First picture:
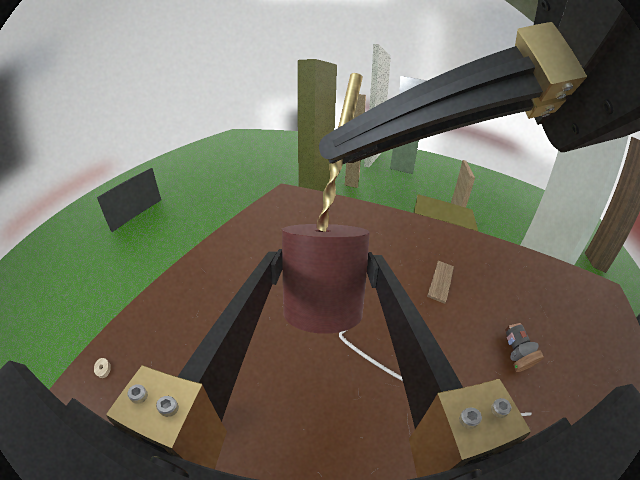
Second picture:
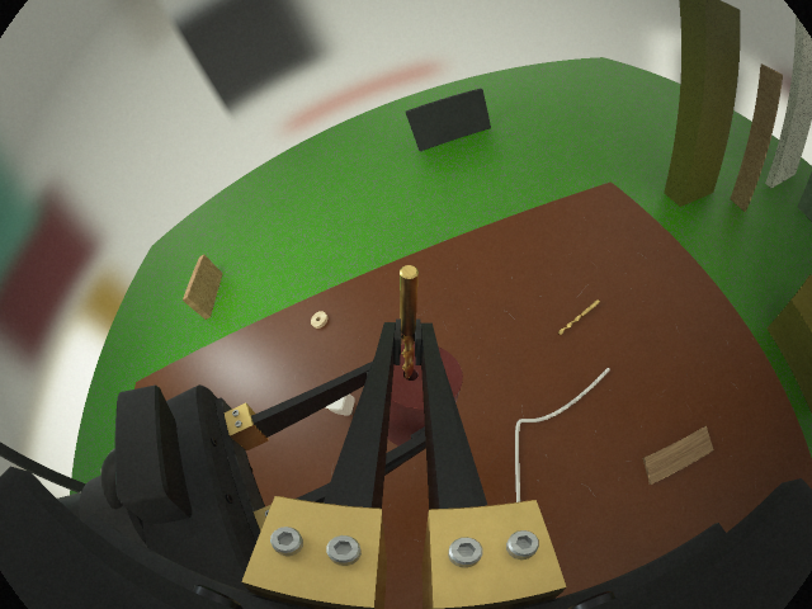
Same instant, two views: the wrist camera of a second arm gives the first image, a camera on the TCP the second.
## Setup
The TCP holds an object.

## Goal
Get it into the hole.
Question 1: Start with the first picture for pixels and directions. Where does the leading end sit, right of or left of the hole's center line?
Left
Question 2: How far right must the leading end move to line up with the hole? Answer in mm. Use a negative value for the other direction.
0.8
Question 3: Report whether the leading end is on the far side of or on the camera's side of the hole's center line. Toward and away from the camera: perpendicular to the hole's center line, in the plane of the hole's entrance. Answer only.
Camera's side
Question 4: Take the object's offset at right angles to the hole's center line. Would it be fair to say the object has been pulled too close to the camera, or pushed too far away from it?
pulled
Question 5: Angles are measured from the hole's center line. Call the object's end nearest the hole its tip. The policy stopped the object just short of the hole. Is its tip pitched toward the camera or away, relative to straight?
Its tip is pitched away from the camera.
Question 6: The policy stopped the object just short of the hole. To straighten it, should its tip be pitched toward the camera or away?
Its tip should be pitched toward the camera.
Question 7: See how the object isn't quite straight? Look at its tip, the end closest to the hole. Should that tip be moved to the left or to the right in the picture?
Right
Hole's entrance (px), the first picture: (322, 230)
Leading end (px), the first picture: (321, 229)
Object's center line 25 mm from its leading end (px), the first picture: (332, 181)
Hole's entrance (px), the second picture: (410, 374)
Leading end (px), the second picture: (407, 373)
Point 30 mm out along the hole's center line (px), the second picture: (414, 334)
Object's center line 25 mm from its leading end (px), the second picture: (407, 351)
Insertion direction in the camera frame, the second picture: [-0.05, 0.79, 0.62]
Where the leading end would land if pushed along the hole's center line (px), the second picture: (407, 374)
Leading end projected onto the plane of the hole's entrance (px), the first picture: (321, 231)
